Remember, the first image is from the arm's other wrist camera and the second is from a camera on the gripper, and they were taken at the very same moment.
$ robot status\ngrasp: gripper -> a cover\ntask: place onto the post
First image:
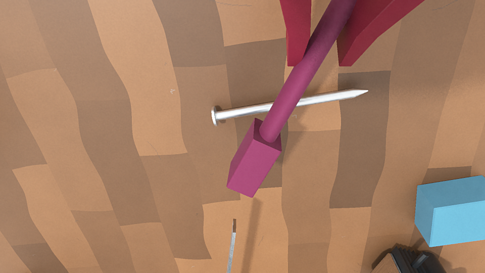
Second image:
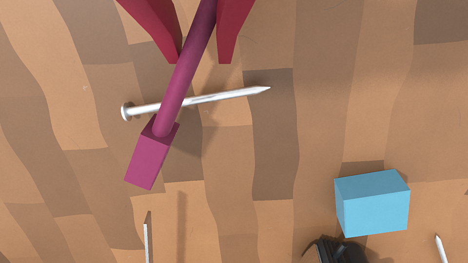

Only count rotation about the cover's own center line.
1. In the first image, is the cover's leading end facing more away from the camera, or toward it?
Away
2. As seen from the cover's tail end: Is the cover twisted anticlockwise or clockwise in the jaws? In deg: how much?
4.3° clockwise
